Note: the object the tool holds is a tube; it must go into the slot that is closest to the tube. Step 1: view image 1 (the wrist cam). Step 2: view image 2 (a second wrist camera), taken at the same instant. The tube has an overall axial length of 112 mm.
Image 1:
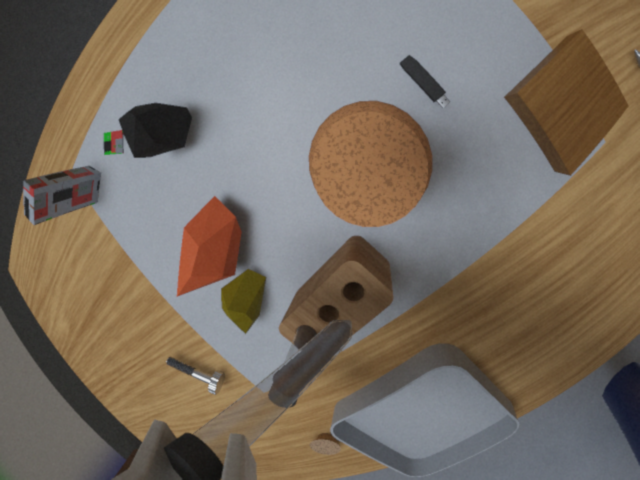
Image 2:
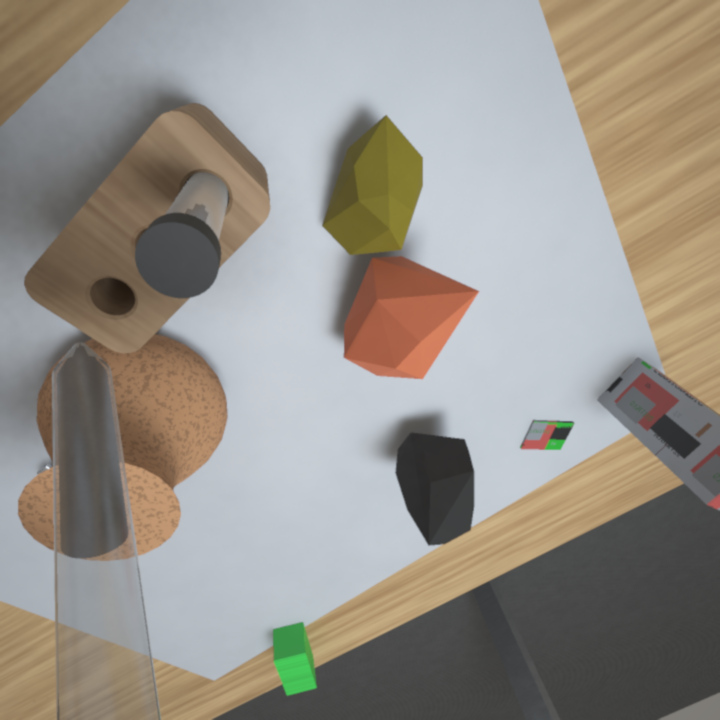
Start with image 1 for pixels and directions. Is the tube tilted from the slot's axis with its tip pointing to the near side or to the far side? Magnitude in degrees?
8 deg to the far side

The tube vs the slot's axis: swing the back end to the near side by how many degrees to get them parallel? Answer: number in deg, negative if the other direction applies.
-8

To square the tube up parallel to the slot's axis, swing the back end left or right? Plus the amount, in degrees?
18 deg right
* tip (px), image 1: x=348, y=322
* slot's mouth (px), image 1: x=353, y=292
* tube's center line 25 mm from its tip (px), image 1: x=328, y=343
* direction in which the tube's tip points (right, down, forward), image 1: [0.45, -0.14, 0.88]
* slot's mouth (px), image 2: x=112, y=298
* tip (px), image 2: x=80, y=347
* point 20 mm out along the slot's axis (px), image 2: x=94, y=324
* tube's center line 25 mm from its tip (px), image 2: x=85, y=409
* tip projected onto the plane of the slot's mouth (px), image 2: x=112, y=298
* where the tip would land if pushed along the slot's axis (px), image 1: x=353, y=292

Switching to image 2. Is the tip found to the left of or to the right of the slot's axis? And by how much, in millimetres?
0.1 mm right

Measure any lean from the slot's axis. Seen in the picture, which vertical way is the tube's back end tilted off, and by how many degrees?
Down, 11°

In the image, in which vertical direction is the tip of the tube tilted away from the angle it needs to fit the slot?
Up

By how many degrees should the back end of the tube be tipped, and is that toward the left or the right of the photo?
16°, toward the left.
